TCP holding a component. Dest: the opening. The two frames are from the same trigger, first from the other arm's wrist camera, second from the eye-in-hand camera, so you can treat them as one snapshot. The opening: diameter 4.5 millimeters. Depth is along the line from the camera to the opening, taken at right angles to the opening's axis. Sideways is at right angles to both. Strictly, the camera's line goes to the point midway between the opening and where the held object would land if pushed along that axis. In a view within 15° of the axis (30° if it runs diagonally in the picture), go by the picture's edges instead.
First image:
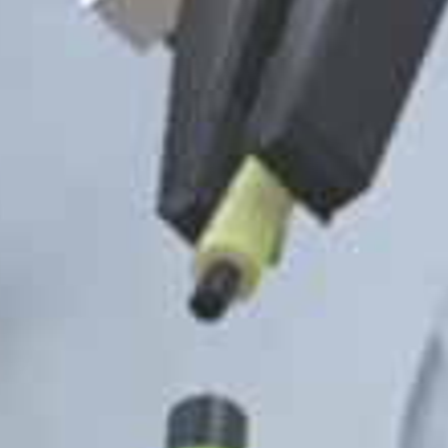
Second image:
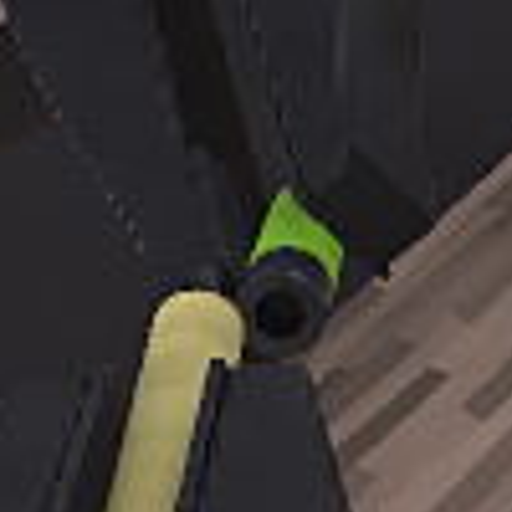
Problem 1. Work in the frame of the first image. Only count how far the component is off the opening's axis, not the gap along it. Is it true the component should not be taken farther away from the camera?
No

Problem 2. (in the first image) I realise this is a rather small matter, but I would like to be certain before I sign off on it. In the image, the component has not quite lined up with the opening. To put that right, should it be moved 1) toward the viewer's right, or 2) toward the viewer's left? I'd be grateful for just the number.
1

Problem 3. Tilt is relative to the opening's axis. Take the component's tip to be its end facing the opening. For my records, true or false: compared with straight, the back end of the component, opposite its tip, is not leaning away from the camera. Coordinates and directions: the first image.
False

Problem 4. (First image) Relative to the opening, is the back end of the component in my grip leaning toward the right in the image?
Yes

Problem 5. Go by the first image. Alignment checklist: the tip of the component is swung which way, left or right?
left
